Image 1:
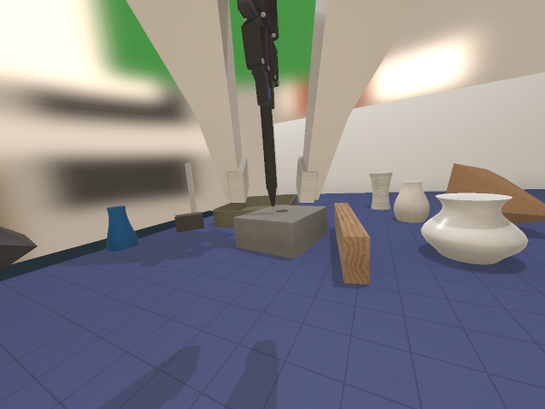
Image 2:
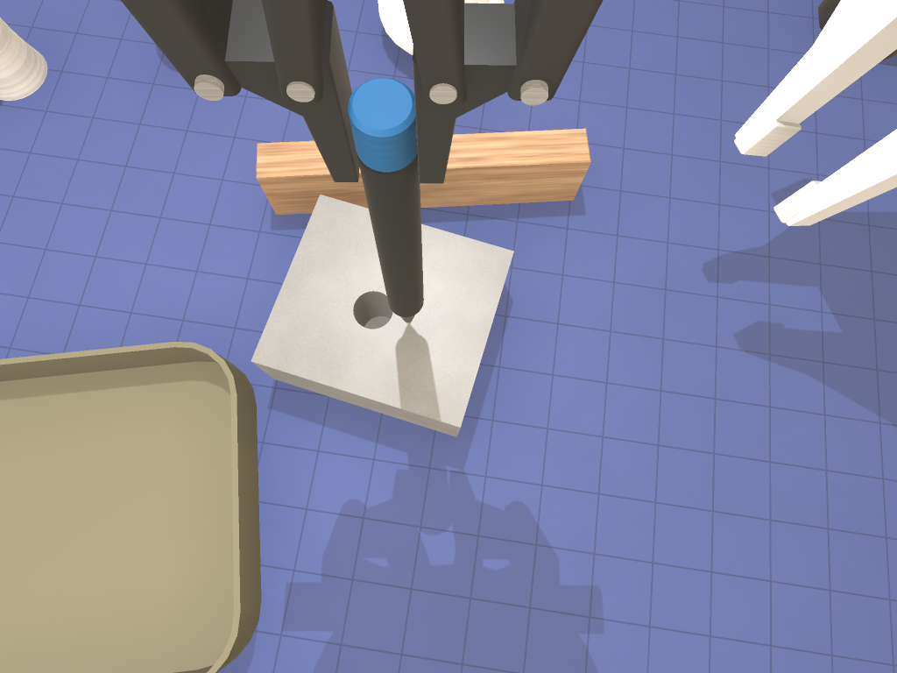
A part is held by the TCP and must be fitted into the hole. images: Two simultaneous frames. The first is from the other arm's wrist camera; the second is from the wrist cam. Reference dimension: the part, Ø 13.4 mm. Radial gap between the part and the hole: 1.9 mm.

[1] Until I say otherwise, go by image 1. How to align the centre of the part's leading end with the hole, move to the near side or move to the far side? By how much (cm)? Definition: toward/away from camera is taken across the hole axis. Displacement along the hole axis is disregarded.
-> 1.29 cm to the far side
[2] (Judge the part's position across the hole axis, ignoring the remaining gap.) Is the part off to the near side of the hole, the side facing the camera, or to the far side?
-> near
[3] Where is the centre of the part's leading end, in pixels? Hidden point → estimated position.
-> [273, 212]
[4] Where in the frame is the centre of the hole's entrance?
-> [281, 210]
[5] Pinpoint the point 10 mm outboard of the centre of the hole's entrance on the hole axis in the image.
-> [281, 203]
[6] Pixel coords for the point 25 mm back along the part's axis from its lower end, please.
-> [272, 192]
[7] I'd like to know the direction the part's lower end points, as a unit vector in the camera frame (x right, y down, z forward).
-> [0.07, 0.99, 0.16]
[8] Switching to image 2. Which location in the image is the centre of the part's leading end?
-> [408, 323]
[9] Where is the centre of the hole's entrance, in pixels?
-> [373, 309]
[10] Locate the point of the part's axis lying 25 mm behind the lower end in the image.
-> [406, 304]
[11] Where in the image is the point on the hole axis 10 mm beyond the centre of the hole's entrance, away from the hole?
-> [370, 302]
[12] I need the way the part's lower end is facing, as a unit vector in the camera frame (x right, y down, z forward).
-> [-0.02, 0.27, 0.96]
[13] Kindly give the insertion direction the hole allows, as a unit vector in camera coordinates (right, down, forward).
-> [-0.01, 0.27, 0.96]
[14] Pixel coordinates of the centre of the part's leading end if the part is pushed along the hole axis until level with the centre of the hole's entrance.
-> [408, 324]
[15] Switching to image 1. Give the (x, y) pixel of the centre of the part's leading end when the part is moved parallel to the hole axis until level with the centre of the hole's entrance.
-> [273, 213]
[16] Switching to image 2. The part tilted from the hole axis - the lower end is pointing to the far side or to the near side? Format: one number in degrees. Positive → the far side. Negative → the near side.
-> -0.1
